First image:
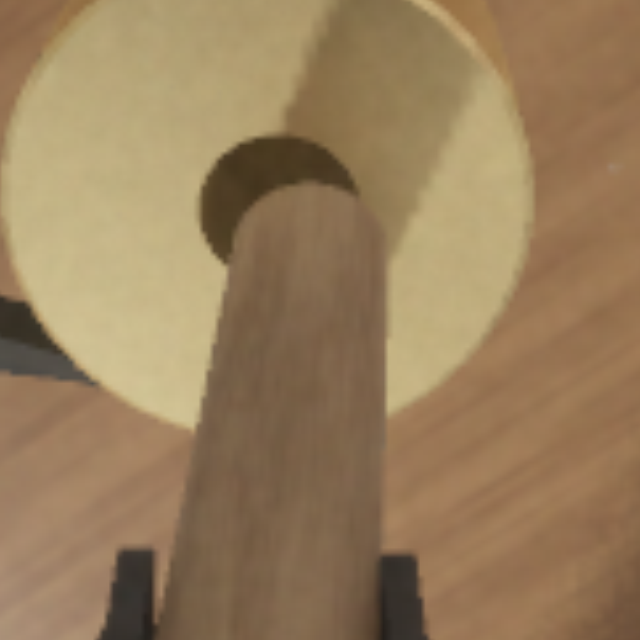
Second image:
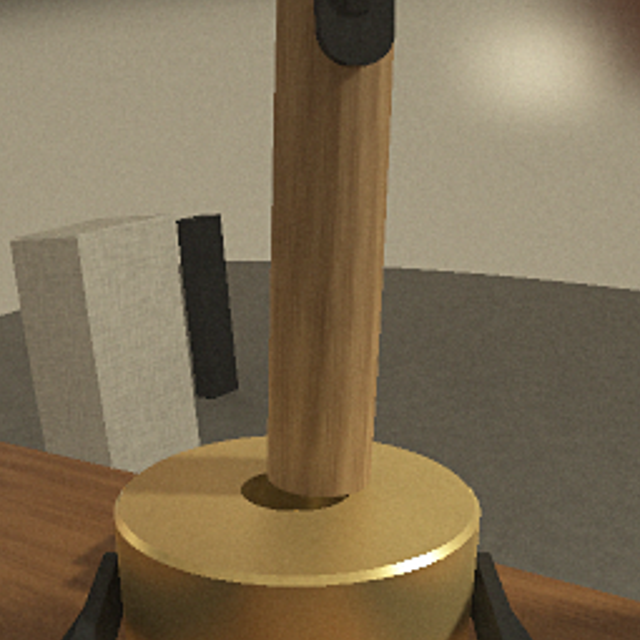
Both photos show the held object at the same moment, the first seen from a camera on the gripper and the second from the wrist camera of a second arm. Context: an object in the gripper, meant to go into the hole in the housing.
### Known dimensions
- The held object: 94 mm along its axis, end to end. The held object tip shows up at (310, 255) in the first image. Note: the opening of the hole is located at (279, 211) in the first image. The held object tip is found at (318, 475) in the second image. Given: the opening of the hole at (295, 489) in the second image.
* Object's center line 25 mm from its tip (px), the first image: (300, 351)
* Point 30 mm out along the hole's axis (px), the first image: (269, 318)
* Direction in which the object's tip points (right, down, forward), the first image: [0.08, -0.55, 0.83]
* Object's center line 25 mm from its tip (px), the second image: (324, 338)
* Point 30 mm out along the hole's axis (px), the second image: (295, 317)
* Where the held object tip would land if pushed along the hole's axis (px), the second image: (318, 478)
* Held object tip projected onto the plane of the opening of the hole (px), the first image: (310, 254)

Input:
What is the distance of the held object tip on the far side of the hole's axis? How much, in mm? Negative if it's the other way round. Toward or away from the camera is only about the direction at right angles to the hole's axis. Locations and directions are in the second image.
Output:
5.1

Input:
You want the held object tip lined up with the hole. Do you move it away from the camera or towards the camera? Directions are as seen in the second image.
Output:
Towards

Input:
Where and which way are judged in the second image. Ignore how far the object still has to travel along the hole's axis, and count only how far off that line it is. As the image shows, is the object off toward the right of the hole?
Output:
Yes

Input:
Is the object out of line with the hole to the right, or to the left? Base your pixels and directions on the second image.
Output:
right

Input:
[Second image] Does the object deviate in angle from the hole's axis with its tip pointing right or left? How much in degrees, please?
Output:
2° left

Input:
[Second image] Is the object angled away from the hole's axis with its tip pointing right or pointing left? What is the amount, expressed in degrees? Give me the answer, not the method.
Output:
2° left

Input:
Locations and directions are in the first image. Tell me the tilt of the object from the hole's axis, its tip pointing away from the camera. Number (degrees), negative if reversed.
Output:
-1

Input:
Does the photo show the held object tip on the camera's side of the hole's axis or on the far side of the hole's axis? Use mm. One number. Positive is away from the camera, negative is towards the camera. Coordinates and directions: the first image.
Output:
5.2

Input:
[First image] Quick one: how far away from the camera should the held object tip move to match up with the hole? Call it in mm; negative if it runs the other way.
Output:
-5.2
